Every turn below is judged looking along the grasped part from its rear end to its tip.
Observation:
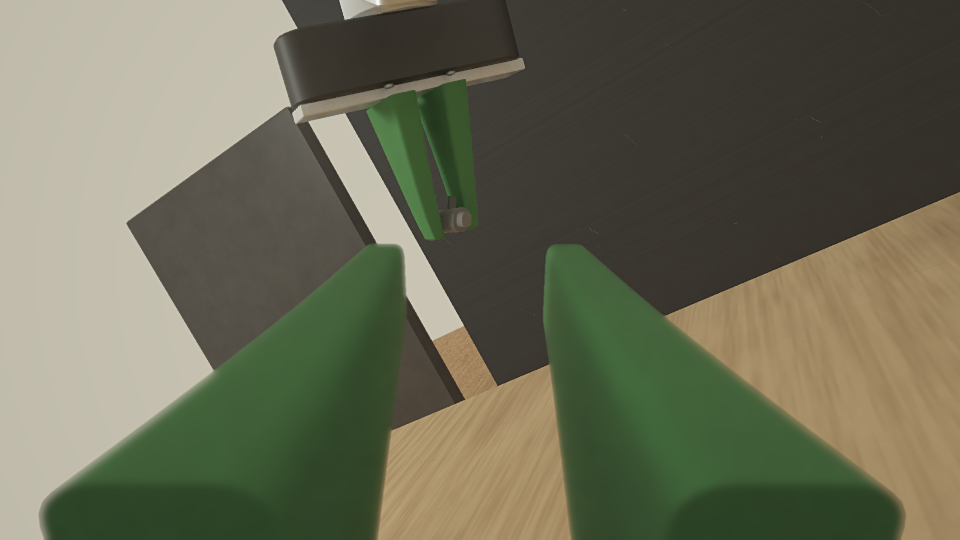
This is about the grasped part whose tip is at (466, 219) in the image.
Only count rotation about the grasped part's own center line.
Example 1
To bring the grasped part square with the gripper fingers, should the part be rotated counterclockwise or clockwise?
Clockwise
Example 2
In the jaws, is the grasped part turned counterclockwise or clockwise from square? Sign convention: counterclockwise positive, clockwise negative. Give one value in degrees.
21
